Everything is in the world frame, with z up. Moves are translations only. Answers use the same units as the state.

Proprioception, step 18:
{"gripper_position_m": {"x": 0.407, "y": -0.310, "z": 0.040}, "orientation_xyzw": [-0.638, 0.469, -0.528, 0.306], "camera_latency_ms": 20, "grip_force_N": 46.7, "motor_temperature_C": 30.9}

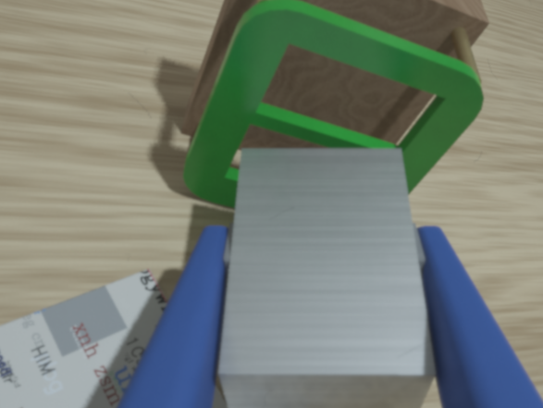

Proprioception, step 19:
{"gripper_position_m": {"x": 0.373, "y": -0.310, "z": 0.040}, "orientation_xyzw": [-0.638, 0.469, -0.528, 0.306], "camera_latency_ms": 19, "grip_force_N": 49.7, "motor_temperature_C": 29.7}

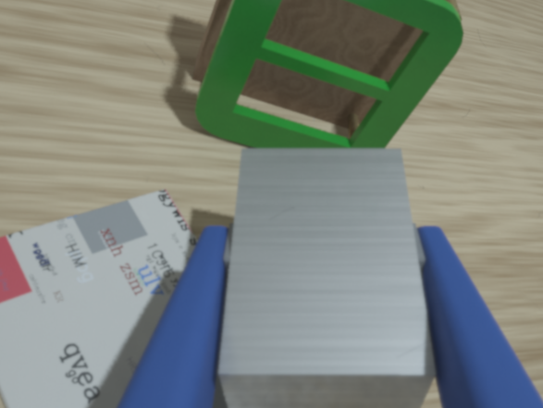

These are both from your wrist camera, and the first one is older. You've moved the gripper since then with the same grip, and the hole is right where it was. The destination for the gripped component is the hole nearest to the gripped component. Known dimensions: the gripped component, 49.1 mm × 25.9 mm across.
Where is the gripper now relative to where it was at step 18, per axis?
{"x": -0.034, "y": 0.000, "z": 0.000}
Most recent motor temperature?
29.7 C
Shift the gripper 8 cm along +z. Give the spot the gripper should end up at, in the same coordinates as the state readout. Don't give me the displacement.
{"x": 0.373, "y": -0.310, "z": 0.120}
